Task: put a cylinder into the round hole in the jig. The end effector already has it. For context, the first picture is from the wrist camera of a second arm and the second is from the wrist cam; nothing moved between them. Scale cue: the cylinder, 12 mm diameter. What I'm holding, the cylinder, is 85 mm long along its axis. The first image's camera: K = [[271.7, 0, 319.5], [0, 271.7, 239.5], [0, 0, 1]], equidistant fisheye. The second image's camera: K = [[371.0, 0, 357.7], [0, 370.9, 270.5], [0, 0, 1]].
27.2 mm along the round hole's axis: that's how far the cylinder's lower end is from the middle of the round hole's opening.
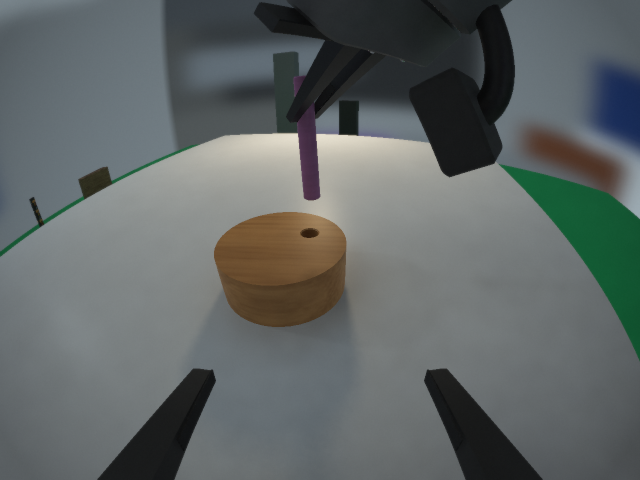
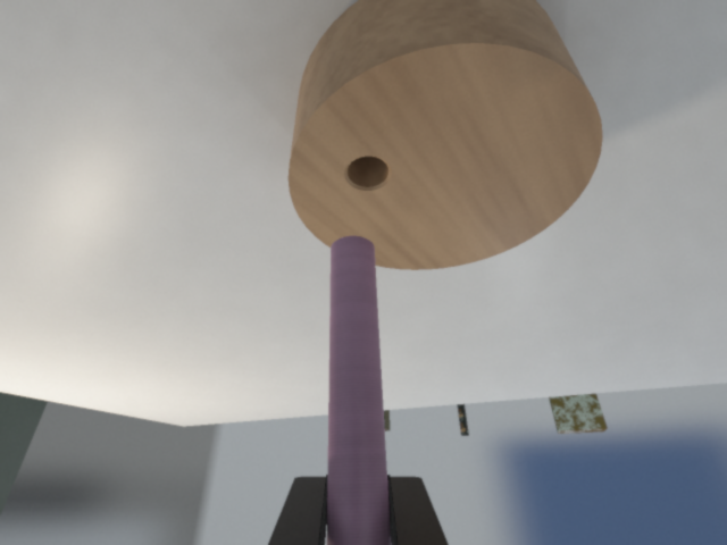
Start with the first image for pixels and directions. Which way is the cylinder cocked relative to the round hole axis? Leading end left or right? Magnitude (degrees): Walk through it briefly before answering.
Leading end at (312, 197)
50 mm back along its center line: (306, 128)
If it were straight, that would be at (309, 128)
The difference has a component of 2.9 px left
At about 1.53 px/mm, that's 2.9 / 1.53 = 1.9 mm
Its tail end leans asin(1.9 / 50) = 2° that way, so its leading end points right
So: right, 2°
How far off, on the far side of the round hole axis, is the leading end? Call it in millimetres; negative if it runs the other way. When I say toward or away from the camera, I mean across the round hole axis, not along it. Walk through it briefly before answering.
The first image: leading end at (312, 197), round hole at (309, 232)
The second image: leading end at (352, 246), round hole at (367, 174)
Let g be the gap along the axis, d the offset away from the first image's camera, and s the offset to the right in the first image
s ≈ 2.9 mm
In the first image it looks 25.3 mm out along the axis: 0.86 g + 0.5 d = 25.3
In the second image it looks -4.6 mm across the axis (right is positive): -0.75 d - 0.66 s = -4.6
Solving: g = 27.3 mm, d = 3.6 mm
So: 3.6
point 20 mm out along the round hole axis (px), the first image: (308, 208)
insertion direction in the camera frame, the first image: [0.02, 0.85, 0.53]
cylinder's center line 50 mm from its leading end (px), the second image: (356, 448)
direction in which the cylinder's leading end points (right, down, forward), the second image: [-0.03, -0.87, 0.49]
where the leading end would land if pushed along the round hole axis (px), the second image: (353, 175)
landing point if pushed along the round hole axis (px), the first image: (313, 230)
